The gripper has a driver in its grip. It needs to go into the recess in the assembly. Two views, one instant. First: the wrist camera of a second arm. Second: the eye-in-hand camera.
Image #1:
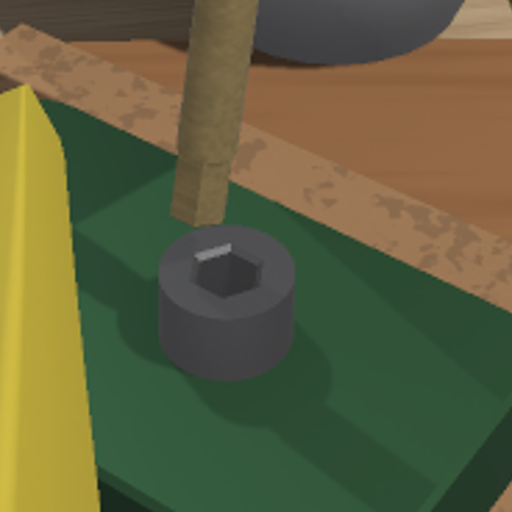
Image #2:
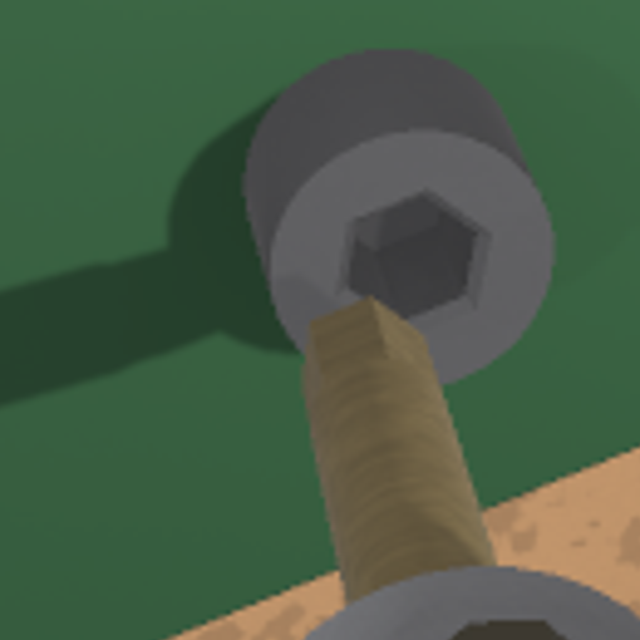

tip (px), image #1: [197, 214]
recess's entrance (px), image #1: [226, 270]
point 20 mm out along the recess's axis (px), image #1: [228, 149]
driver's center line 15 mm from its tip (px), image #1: [211, 113]
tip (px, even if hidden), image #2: [361, 356]
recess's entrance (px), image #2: [413, 266]
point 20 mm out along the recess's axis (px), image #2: [480, 449]
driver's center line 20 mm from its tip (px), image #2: [399, 497]
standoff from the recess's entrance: 7 mm
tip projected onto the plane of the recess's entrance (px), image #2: [341, 295]
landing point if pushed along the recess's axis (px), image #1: [197, 255]
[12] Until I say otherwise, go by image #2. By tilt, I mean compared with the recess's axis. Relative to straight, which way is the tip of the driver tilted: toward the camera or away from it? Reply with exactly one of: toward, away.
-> away
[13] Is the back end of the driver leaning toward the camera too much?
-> Yes
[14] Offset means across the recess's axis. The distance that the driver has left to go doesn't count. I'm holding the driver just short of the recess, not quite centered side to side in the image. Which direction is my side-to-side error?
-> Leftward.
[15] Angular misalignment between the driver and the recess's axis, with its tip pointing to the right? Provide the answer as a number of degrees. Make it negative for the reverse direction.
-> 1
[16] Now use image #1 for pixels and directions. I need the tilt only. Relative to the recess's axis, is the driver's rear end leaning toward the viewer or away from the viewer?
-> away
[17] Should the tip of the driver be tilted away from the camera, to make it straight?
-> Yes
